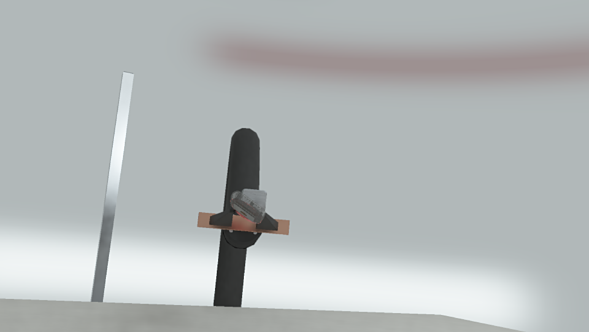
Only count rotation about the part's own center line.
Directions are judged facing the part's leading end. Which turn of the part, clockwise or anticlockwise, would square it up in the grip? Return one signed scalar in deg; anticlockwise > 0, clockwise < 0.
+30.8

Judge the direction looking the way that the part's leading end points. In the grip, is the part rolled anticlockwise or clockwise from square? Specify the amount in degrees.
30.8° anticlockwise

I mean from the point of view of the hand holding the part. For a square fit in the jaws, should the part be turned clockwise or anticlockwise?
clockwise

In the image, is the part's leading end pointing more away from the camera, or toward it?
toward

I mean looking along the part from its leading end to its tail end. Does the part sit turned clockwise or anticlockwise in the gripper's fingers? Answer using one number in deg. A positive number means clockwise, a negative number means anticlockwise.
+30.8
